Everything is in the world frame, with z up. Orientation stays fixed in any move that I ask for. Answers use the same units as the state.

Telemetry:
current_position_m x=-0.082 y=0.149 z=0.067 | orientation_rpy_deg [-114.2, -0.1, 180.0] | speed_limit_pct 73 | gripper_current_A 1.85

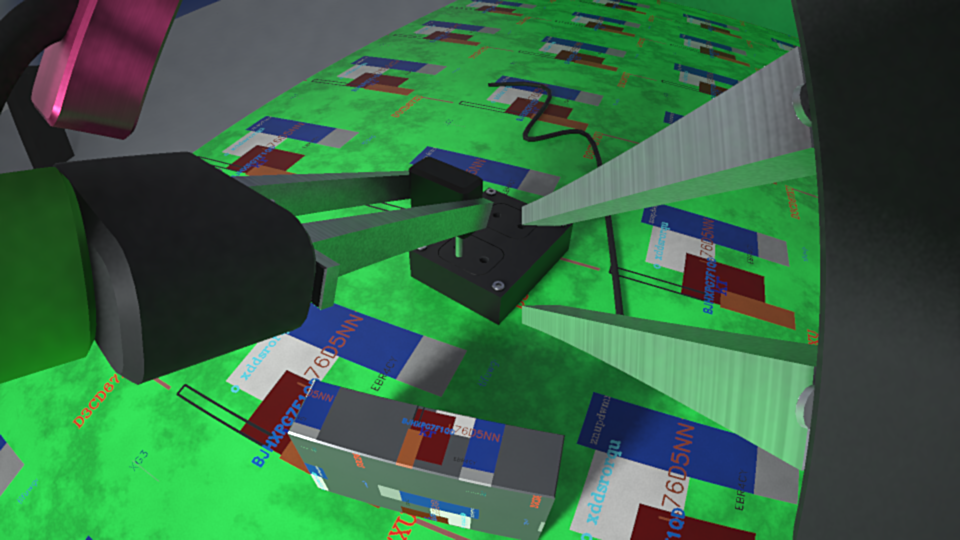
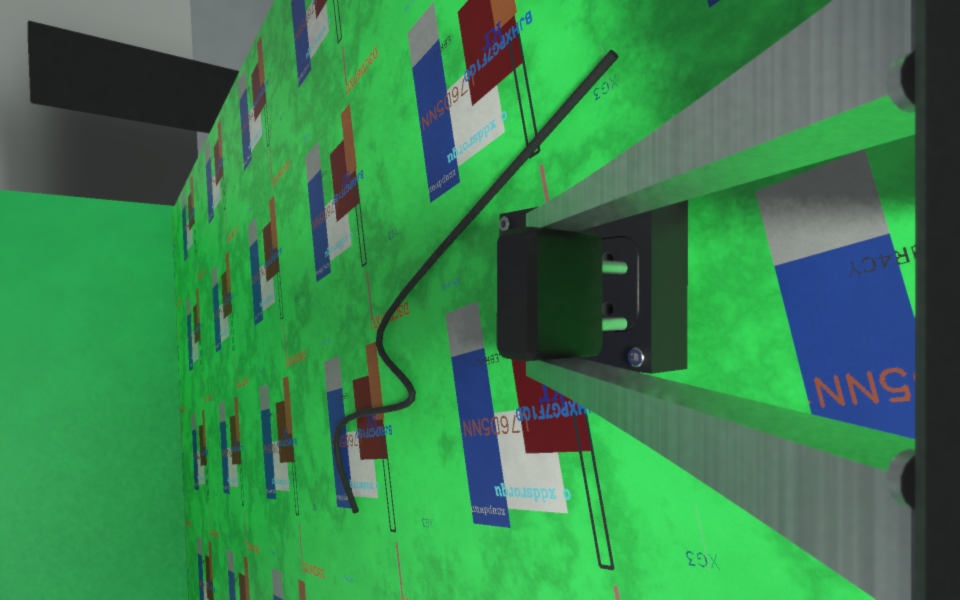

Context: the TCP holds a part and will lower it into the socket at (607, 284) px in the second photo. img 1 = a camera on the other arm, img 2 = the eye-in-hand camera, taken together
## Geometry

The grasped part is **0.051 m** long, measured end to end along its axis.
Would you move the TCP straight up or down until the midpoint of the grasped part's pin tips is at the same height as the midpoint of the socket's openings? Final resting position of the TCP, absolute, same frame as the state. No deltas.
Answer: x=-0.082 y=0.149 z=0.054
